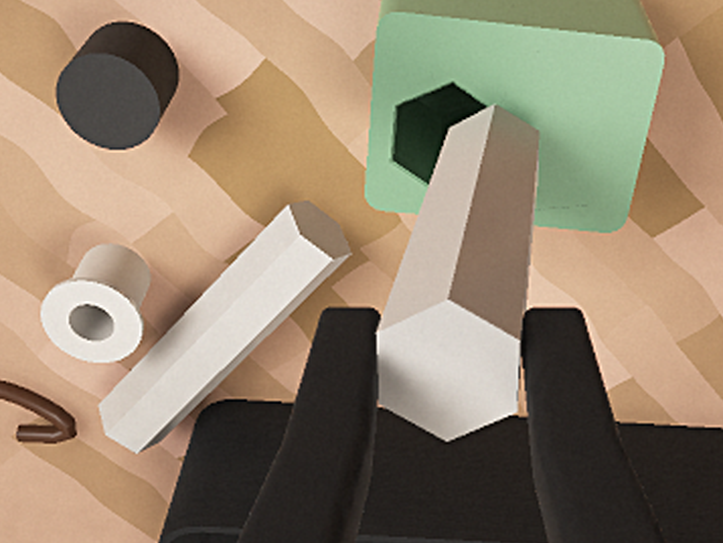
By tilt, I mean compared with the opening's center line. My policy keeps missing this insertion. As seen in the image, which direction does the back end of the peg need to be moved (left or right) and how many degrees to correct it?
Right, 6 degrees
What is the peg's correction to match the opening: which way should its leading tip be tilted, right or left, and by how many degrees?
Left, 6 degrees
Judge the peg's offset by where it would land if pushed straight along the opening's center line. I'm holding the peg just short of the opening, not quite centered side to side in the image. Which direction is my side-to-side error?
Rightward.
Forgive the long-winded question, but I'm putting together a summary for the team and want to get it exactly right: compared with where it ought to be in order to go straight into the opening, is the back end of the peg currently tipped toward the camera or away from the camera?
Toward
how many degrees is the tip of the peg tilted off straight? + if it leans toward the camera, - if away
-8°
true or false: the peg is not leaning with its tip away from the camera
false
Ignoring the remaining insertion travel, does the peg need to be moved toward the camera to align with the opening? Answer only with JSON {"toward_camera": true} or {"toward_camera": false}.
{"toward_camera": true}
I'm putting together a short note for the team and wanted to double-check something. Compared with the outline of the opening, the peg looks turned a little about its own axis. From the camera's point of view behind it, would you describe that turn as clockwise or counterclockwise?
Counterclockwise
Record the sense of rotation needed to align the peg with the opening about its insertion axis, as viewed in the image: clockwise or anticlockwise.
clockwise
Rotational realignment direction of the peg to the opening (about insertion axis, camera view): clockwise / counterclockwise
clockwise
